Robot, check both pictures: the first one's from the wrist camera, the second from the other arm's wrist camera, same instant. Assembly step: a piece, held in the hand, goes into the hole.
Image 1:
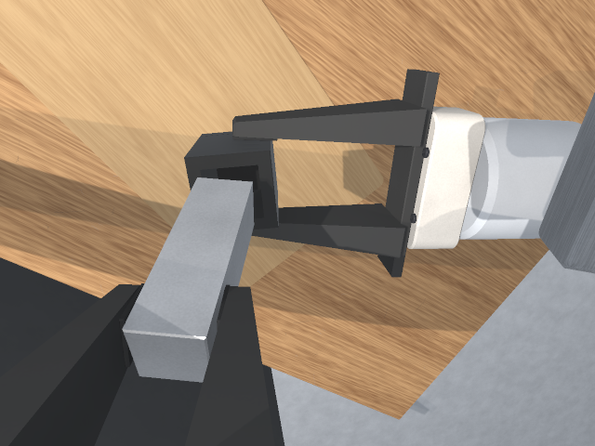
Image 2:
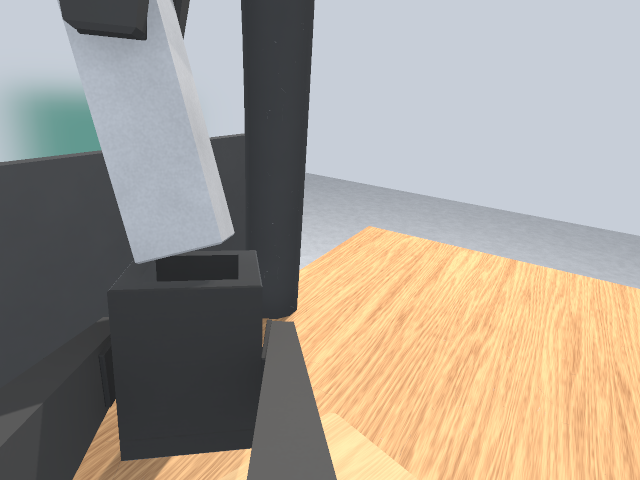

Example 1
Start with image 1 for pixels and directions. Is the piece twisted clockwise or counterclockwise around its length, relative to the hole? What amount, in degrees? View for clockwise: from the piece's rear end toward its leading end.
Clockwise, 7°
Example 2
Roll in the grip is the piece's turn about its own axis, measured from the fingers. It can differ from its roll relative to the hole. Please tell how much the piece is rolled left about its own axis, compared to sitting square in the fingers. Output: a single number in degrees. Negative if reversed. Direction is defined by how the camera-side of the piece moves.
1
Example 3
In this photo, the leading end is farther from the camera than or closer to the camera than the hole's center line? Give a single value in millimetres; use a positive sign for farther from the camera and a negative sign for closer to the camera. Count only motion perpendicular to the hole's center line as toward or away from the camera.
1.9
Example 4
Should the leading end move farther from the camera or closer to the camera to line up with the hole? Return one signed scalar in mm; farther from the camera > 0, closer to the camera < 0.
-1.9
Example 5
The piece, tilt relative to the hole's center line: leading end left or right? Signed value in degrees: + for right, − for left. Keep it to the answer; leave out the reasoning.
2
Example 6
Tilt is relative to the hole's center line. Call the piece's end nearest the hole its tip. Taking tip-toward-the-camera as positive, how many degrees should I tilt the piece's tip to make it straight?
-16 degrees
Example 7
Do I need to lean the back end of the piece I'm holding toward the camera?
Yes.
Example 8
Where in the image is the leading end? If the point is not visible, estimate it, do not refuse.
(227, 201)
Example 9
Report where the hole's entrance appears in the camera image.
(233, 194)
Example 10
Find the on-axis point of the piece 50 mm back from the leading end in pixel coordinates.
(195, 289)
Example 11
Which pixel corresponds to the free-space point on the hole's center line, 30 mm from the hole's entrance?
(225, 223)
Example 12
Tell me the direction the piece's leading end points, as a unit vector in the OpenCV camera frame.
[0.08, -0.63, 0.78]
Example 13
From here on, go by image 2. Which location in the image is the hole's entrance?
(193, 266)
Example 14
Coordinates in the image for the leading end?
(190, 248)
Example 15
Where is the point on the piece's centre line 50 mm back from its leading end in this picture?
(139, 68)
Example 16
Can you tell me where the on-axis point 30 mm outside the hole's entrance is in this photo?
(189, 157)
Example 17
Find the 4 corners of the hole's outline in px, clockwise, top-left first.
(155, 256), (238, 254), (238, 279), (138, 282)
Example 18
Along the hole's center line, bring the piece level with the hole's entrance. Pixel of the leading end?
(190, 264)
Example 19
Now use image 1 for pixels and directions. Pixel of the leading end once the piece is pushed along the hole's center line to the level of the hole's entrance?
(228, 197)
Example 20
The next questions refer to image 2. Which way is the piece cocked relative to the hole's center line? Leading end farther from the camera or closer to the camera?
Closer
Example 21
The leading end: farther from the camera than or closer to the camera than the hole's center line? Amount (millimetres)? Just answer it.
Farther, 2.4 mm
